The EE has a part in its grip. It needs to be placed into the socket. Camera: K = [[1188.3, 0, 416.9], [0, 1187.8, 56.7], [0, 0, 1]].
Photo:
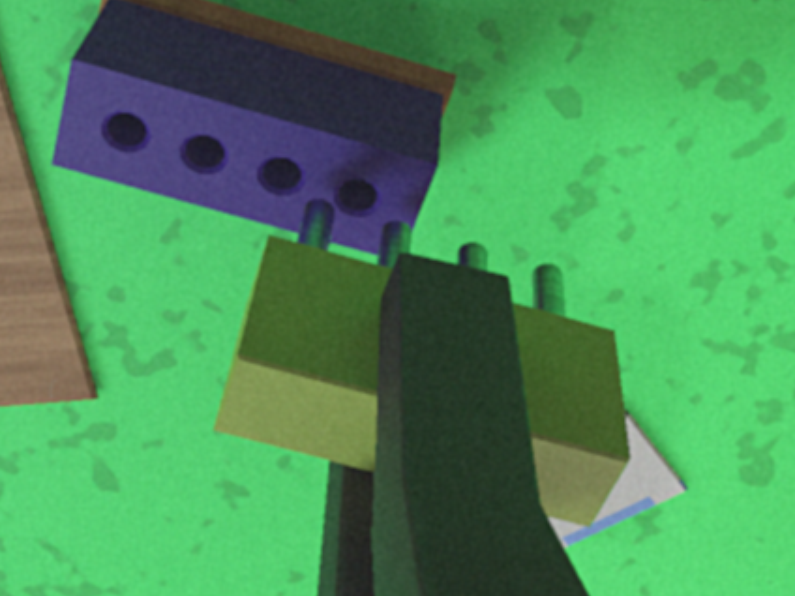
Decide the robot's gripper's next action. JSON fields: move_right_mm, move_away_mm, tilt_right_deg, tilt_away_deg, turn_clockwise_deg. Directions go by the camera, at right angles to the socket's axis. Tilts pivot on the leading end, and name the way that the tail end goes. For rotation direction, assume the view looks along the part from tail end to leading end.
{"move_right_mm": -20.3, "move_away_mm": -3.3, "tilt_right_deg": 0, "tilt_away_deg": 0, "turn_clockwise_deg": 0}
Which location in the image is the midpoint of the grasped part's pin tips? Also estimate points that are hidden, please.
(434, 243)
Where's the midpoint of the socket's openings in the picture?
(242, 165)
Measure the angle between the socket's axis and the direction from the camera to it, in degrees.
37°
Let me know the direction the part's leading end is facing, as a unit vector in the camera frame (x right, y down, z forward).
[0.06, -0.50, 0.86]
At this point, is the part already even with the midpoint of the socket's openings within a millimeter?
No
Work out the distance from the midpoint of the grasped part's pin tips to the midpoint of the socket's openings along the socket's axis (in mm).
2.8 mm
